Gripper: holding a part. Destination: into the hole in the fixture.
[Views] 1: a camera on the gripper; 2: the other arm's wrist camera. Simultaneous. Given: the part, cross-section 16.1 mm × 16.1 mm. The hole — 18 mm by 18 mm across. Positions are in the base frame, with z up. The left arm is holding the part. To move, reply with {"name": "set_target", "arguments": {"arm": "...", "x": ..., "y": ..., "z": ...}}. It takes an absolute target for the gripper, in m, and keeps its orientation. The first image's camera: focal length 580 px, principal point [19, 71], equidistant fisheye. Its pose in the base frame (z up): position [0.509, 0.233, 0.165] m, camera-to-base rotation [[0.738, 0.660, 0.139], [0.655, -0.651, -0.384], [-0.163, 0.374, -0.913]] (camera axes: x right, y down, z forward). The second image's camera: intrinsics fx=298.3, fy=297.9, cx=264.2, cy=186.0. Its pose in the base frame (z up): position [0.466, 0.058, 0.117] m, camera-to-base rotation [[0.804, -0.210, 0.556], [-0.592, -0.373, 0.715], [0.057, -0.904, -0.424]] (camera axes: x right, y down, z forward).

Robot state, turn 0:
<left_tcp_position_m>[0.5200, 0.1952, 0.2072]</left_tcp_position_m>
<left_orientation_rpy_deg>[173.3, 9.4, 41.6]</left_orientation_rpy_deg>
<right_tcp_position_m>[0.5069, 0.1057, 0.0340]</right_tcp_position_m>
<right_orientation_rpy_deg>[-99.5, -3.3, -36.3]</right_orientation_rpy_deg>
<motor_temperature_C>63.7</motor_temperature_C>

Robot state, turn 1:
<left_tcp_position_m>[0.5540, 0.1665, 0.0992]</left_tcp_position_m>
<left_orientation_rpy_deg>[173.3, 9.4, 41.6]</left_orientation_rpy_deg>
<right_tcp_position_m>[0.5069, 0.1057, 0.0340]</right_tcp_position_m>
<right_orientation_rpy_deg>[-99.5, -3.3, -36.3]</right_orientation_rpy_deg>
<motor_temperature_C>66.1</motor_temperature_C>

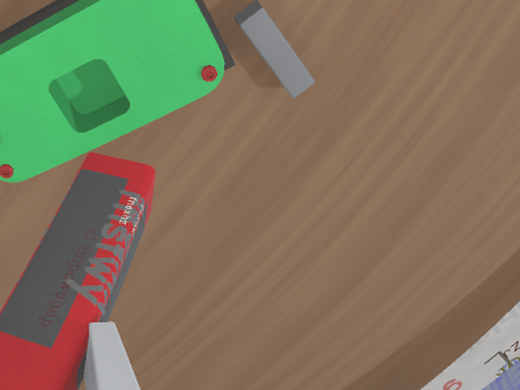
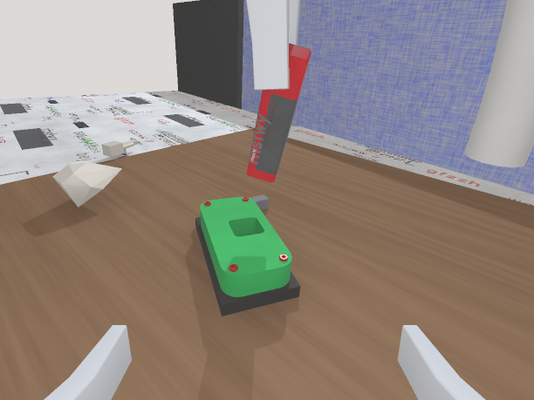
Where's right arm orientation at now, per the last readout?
[-99.5, -3.3, -36.3]

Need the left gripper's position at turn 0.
[0.5200, 0.1952, 0.2072]

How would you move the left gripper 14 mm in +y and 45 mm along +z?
{"name": "set_target", "arguments": {"arm": "left", "x": 0.5540, "y": 0.1805, "z": 0.1442}}
